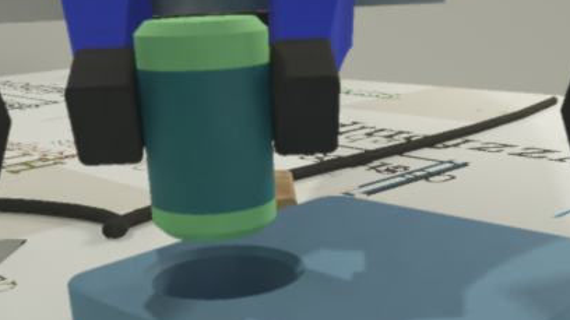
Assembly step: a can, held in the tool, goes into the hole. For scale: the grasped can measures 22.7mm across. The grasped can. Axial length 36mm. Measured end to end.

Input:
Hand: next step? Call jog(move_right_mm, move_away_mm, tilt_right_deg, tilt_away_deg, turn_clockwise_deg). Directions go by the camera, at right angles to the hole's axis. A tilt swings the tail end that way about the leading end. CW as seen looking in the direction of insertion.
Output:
jog(0.9, -0.2, 0, 0, 0)

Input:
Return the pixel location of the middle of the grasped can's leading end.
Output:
x=215, y=226

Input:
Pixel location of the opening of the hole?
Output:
x=223, y=269

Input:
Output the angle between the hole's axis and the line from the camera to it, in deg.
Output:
71 degrees

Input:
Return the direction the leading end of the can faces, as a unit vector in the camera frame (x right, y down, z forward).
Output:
[0.04, 0.93, 0.37]

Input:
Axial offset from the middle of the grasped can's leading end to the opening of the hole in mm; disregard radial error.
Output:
8.5 mm

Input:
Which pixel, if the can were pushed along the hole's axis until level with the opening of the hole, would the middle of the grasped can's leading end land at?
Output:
x=218, y=270
